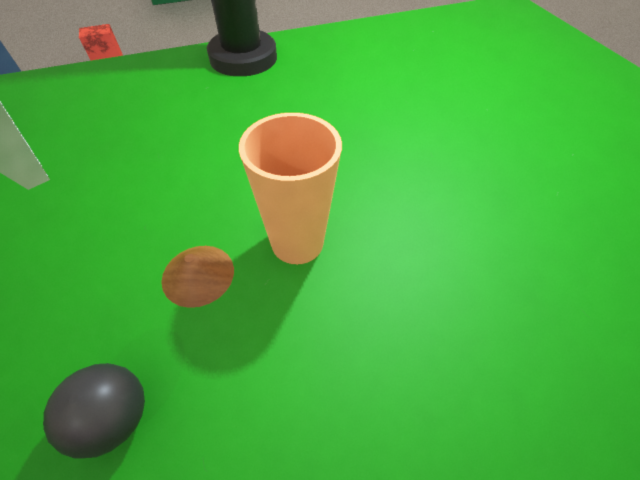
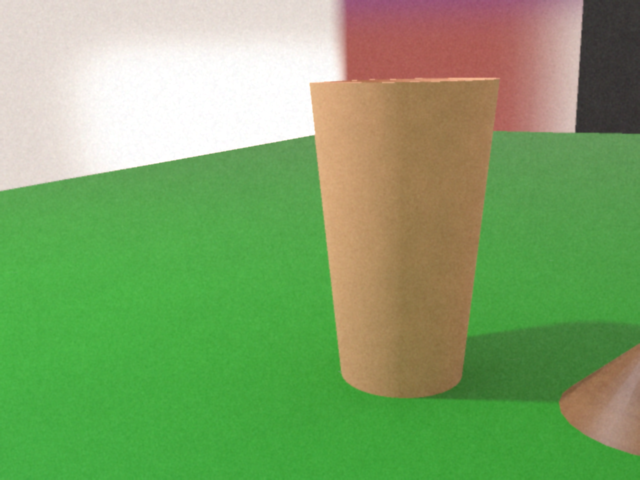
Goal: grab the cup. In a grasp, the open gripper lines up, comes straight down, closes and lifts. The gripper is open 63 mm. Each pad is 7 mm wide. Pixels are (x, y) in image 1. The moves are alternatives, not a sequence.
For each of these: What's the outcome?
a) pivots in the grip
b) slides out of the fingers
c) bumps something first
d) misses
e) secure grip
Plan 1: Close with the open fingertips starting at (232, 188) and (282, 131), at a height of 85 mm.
b
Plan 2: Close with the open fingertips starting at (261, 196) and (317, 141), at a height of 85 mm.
c
